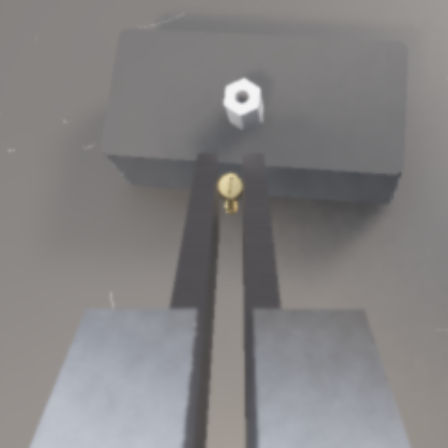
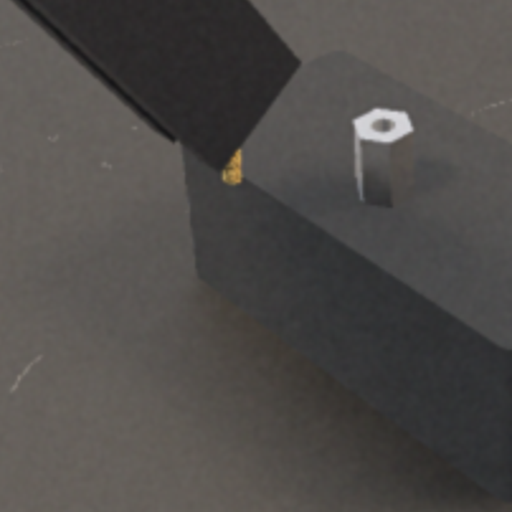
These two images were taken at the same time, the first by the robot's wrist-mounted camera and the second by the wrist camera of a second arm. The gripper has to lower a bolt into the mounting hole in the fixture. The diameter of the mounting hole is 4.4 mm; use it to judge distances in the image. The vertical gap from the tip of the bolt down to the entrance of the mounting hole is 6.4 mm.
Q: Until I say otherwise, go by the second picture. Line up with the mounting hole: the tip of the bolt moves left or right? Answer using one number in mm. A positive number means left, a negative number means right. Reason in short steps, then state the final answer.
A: Bottom at (232, 178), mounting hole at (383, 125)
Gap along the axis ≈ 6.4 mm
Pushed straight in, it lands at (235, 211)
Its miss has a component of 153.0 px left
Scale that way ≈ 6.01 px/mm
Offset = 153.0 / 6.01 = 25.5 mm
Final answer: -25.5
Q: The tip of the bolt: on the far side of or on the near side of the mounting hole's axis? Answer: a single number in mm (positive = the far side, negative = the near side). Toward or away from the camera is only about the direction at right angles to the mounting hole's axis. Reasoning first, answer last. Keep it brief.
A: The second picture: bottom at (232, 178), mounting hole at (383, 125)
The first picture: bottom at (231, 209), mounting hole at (242, 96)
Let g be the gap along the axis, d the offset away from the second picture's camera, and s the offset to the right in the second picture
s ≈ -25.4 mm
In the second picture it looks -7.5 mm out along the axis: 0.83 g + 0.56 d + 0.03 s = -7.5
In the first picture it looks -9.9 mm across the axis (right is positive): -0.54 d + 0.84 s = -9.9
Solving: g = 6.2 mm, d = -21.2 mm
Final answer: -21.2
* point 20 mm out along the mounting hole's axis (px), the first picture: (234, 67)
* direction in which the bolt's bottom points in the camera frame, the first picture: [0.00, 0.29, 0.96]
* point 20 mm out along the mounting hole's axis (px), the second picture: (378, 24)
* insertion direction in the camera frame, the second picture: [0.06, 0.81, 0.58]
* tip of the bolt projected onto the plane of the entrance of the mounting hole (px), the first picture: (234, 215)
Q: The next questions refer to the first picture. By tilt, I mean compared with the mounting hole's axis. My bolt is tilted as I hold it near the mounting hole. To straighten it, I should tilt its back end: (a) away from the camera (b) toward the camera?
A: a
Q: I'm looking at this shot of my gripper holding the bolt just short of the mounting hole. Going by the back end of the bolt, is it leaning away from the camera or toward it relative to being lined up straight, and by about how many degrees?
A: Toward the camera, 4°
